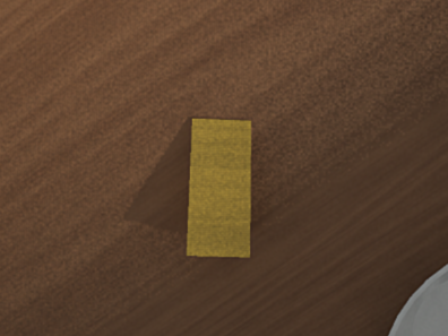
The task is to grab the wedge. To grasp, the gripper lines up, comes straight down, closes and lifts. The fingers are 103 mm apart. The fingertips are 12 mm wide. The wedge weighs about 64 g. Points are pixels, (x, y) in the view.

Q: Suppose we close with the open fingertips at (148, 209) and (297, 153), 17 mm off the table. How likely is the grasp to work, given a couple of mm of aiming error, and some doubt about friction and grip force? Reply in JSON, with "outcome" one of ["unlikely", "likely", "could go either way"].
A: {"outcome": "could go either way"}
